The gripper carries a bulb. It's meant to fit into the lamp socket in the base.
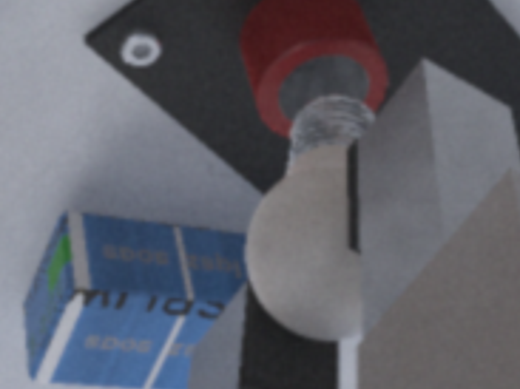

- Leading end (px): [336, 131]
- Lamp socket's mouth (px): [323, 91]
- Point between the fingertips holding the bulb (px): [342, 227]
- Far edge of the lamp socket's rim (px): [335, 123]
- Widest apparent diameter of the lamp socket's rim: 94 px
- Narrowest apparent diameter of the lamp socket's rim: 69 px
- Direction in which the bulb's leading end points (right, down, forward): [0.04, -0.44, 0.90]
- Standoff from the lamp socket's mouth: 8 mm
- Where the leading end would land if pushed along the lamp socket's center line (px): [322, 93]
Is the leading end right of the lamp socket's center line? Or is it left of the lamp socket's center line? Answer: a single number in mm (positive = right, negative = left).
0
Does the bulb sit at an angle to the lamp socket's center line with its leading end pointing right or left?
Right
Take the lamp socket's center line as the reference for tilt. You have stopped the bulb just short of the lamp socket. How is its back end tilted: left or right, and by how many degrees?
Left, 12°
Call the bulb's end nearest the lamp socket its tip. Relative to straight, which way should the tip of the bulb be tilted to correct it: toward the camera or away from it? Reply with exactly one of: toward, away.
toward
